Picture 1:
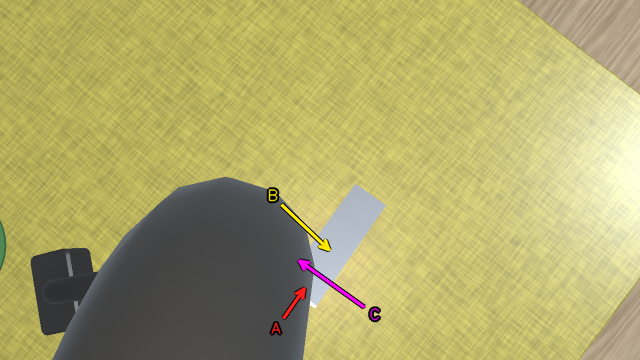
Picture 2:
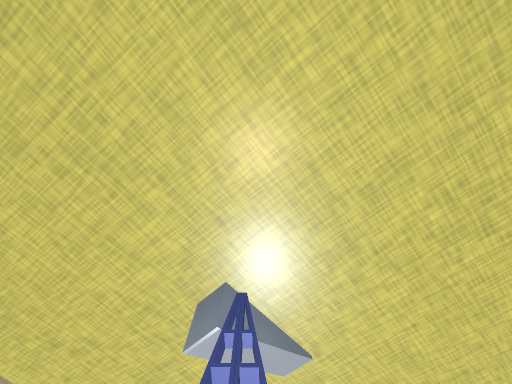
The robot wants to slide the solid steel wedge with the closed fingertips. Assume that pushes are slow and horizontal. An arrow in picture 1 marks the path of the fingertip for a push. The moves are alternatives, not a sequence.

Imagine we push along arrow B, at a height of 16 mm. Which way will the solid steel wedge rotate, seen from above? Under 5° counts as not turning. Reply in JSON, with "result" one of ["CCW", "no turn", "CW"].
{"result": "CW"}

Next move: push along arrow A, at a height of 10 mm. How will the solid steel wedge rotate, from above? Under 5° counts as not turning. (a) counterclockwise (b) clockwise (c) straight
c
